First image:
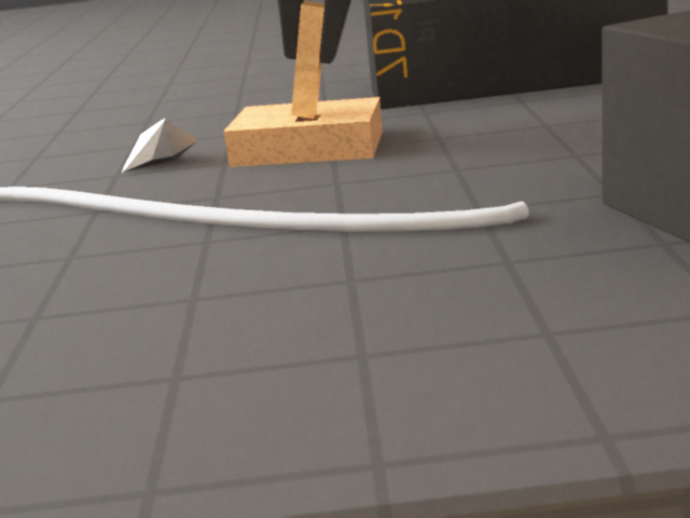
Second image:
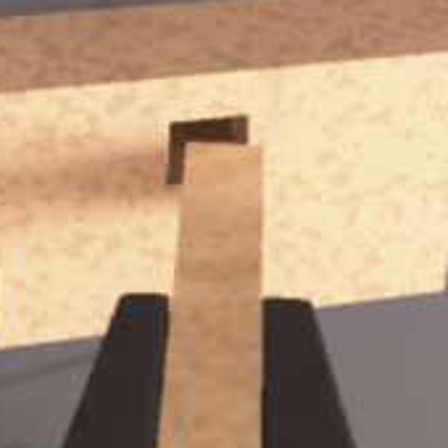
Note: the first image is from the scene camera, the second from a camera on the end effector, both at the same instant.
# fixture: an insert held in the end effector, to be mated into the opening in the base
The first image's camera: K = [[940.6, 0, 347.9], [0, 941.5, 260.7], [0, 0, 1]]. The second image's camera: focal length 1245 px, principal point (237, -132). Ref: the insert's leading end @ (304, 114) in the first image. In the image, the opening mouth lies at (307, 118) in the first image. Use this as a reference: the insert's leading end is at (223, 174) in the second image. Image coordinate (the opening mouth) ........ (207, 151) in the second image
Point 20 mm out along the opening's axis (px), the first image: (300, 59)
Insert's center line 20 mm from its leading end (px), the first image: (309, 55)
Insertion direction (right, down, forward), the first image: [0.10, 0.92, 0.39]
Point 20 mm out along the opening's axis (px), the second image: (248, 305)
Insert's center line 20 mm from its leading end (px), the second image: (215, 331)
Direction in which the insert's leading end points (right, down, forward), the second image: [0.02, -0.44, 0.90]
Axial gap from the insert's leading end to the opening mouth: 1.0 mm
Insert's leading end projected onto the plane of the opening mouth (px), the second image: (222, 167)
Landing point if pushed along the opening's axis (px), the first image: (304, 116)

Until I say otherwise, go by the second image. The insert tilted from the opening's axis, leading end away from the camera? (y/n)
Yes

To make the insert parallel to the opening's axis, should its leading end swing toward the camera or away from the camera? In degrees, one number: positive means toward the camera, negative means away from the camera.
4

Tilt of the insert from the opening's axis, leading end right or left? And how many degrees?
12° right

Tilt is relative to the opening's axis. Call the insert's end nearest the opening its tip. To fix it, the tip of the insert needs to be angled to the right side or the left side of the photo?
It needs to be angled to the left side.

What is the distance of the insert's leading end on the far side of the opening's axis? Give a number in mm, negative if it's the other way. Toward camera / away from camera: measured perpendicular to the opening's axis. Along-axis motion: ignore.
2.5

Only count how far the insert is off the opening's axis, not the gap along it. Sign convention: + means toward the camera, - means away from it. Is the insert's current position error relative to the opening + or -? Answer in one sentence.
The error is -.

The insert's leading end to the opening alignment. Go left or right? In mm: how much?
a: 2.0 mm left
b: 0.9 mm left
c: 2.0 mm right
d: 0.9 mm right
b

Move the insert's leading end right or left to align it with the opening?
Left

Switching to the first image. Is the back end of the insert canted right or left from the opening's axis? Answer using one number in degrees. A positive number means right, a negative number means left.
12

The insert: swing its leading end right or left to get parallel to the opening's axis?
Right
